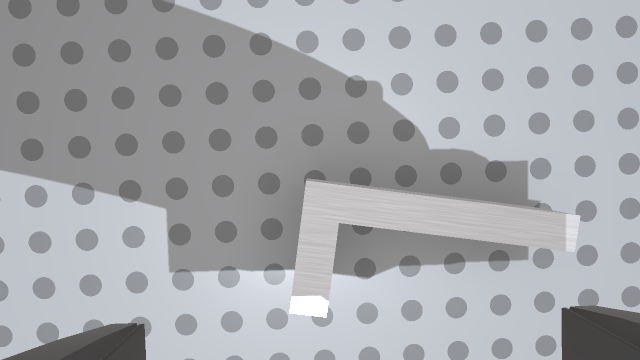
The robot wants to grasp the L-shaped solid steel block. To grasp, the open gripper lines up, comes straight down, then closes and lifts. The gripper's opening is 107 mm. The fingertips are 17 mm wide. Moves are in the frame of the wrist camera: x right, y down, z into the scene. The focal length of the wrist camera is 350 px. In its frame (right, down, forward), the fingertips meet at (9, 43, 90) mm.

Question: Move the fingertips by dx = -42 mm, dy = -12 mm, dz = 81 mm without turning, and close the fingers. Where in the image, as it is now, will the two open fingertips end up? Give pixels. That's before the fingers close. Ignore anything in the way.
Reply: (142, 246) and (361, 239)

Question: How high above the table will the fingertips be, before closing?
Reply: 19 mm

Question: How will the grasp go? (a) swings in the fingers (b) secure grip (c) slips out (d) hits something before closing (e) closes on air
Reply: d
